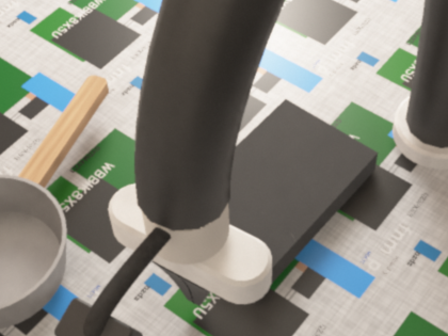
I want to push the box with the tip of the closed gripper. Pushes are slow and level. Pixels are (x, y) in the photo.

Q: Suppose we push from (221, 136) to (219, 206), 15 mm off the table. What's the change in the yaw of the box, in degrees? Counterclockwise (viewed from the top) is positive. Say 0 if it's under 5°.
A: 21
